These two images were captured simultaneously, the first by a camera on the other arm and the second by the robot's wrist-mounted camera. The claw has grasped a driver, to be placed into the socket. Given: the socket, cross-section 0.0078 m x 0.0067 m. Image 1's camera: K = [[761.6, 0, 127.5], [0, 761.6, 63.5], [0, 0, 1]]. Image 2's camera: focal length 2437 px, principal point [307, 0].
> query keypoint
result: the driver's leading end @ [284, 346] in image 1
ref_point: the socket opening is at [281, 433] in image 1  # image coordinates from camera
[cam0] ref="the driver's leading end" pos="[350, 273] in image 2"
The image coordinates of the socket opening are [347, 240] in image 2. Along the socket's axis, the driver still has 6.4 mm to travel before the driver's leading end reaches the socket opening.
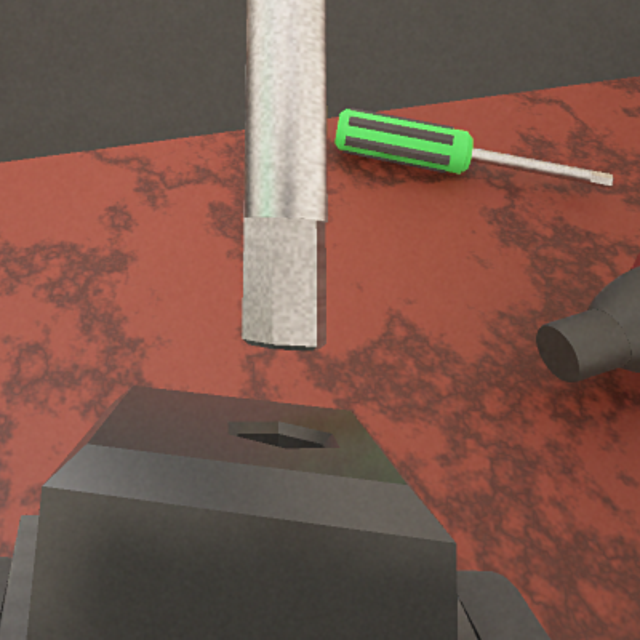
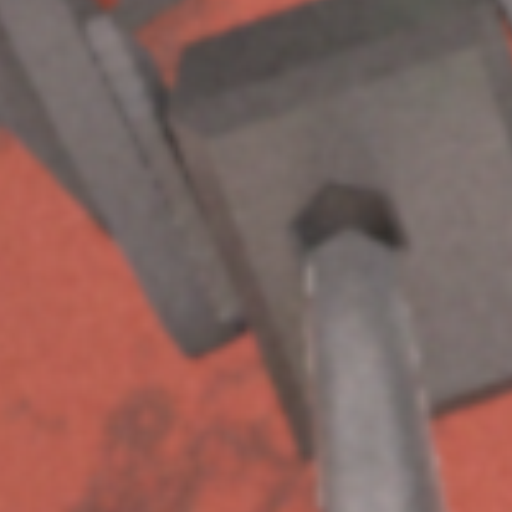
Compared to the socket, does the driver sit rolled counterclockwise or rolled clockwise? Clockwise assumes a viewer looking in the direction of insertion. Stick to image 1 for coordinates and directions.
clockwise

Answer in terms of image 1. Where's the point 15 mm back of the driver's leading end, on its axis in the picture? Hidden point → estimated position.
[285, 160]

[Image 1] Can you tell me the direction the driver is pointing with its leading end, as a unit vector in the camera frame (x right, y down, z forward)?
[-0.05, 0.97, -0.24]

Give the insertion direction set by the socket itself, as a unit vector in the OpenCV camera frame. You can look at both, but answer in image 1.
[-0.09, 0.97, -0.24]

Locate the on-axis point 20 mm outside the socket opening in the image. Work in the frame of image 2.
[351, 337]

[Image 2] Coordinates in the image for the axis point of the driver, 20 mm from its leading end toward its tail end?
[364, 376]

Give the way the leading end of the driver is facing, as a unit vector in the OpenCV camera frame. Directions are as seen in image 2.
[-0.03, -0.21, 0.98]

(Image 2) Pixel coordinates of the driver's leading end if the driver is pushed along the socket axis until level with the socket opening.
[349, 244]

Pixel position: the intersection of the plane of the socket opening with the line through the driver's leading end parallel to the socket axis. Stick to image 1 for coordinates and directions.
[281, 433]

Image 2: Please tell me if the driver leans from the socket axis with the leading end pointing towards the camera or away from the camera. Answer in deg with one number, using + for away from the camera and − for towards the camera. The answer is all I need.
0
